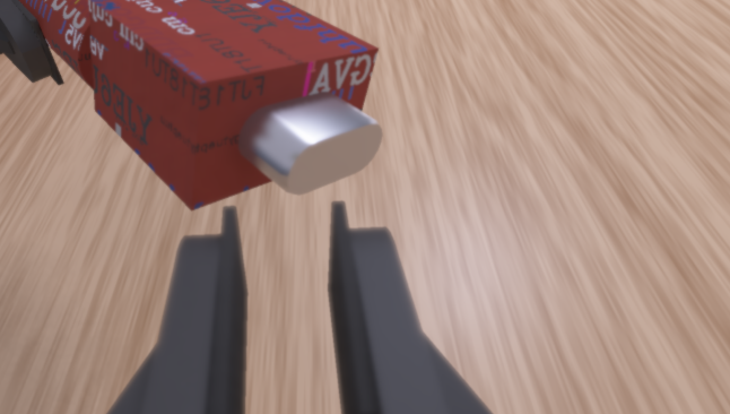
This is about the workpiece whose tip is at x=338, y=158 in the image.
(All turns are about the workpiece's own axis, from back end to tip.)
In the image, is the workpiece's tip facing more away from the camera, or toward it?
Toward
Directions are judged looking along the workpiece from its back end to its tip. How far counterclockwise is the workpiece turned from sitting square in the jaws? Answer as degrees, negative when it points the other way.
16
